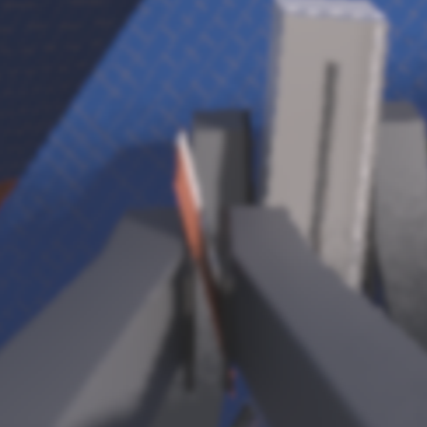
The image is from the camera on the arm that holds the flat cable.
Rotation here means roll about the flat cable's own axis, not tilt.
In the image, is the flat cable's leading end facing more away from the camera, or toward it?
Away
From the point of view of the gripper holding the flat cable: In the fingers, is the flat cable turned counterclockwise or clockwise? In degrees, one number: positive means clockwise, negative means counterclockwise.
-13
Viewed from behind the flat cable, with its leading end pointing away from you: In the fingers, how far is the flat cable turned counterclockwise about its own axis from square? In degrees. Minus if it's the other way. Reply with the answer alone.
+13
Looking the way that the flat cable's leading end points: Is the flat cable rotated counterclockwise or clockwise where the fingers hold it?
Counterclockwise
